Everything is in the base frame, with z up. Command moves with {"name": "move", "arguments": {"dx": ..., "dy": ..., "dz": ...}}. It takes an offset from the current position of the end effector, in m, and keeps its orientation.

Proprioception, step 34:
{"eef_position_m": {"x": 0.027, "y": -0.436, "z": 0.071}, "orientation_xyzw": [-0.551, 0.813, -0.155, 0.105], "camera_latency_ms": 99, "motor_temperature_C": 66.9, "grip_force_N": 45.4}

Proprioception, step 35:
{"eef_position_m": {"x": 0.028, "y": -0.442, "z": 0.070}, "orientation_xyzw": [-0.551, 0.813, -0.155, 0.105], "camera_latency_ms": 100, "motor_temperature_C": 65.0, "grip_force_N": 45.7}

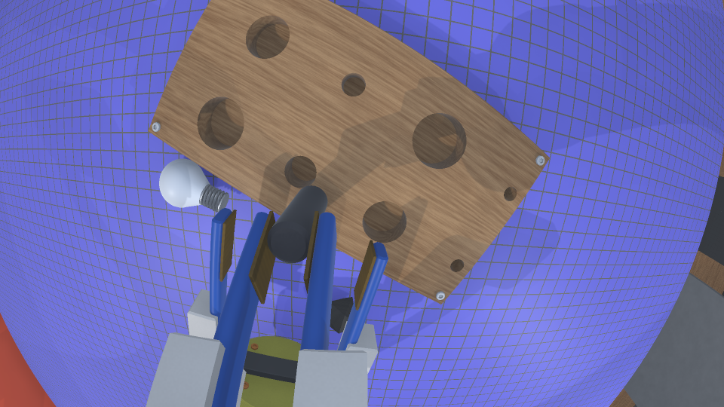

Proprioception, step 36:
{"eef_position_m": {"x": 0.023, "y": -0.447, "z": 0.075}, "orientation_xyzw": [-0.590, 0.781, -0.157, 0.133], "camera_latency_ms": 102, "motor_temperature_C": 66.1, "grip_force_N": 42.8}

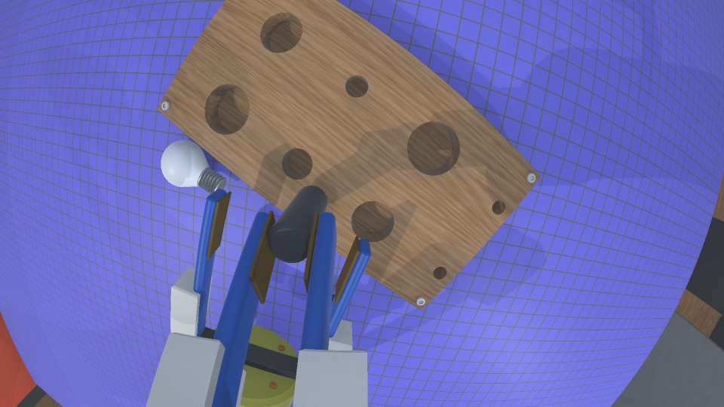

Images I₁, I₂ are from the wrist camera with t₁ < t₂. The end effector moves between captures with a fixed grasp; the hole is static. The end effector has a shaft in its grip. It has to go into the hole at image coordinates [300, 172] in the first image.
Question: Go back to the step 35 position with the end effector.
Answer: {"name": "move", "arguments": {"dx": 0.005, "dy": 0.005, "dz": -0.005}}
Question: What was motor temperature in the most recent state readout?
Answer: 66.1 C
